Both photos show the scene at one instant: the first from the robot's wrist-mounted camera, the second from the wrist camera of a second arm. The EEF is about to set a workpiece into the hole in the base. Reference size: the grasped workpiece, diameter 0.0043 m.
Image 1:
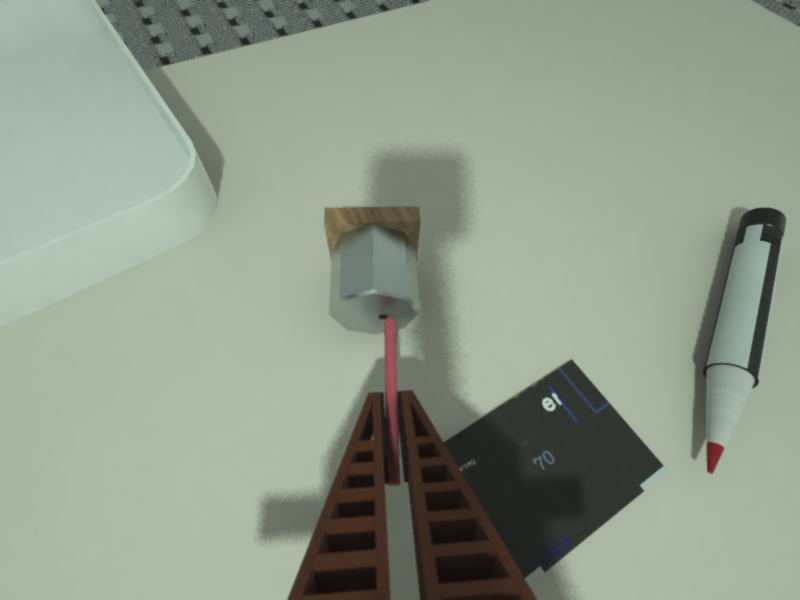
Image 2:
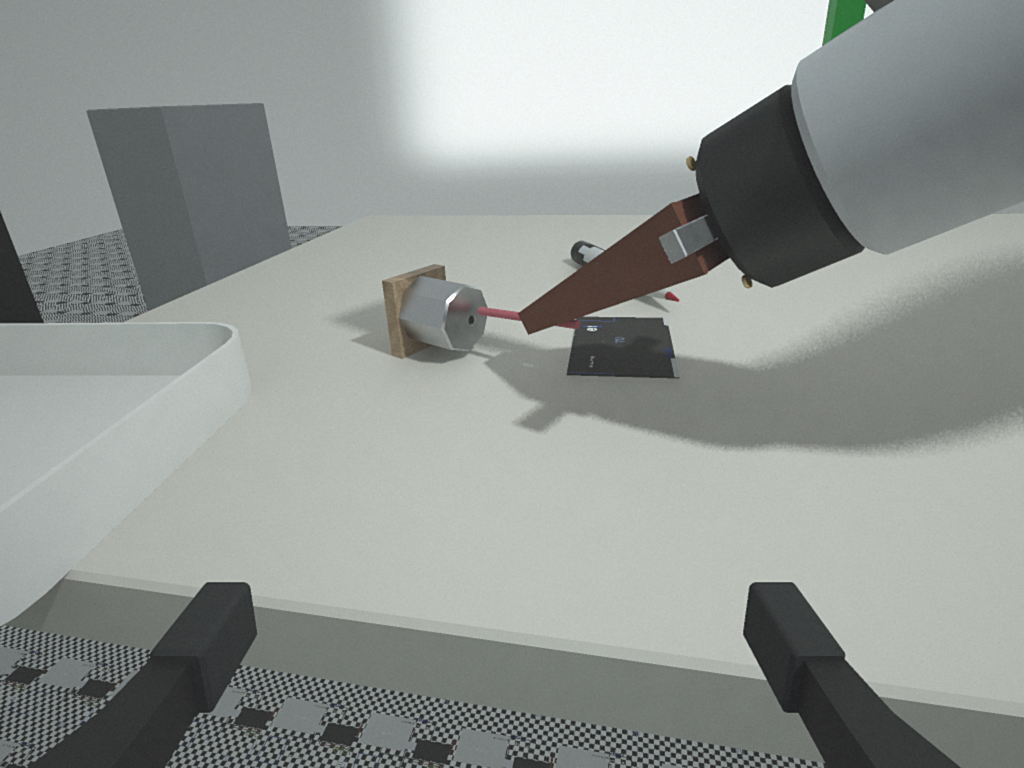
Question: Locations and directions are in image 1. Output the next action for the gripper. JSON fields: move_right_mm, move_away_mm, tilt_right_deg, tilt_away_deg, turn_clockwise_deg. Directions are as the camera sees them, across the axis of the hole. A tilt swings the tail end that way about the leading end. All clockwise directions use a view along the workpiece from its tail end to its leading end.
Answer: {"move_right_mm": -2.3, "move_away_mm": 5.0, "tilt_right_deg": 1, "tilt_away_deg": 4, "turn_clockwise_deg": 0}

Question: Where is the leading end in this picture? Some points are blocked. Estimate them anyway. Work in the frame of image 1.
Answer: (389, 318)

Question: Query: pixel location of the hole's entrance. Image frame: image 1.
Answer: (383, 317)

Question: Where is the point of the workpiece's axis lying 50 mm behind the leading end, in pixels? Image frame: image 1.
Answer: (392, 448)

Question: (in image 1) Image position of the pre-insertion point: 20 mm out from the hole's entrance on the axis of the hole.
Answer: (385, 363)

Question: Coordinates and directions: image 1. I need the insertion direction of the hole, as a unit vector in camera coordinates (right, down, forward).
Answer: [-0.05, -0.86, 0.51]

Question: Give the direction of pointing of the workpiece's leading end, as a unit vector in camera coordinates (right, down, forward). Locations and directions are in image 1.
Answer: [-0.03, -0.83, 0.56]

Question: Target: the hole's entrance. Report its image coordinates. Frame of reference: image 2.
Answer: (472, 320)

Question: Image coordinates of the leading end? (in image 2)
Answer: (478, 310)

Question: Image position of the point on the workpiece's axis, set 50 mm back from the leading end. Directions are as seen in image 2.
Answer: (558, 321)

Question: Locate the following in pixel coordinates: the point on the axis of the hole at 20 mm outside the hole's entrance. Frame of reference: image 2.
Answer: (501, 327)

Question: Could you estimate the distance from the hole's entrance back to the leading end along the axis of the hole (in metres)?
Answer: 0.0030 m

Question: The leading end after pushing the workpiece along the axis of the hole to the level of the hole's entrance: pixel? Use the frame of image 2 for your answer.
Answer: (474, 309)

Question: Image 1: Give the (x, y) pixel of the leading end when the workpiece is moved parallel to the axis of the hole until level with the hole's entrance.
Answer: (389, 311)

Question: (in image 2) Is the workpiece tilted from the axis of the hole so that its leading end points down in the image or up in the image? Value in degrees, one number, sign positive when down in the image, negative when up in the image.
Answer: 3

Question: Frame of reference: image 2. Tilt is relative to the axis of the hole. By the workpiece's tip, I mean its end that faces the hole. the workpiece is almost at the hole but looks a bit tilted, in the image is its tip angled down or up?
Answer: its tip is angled down.
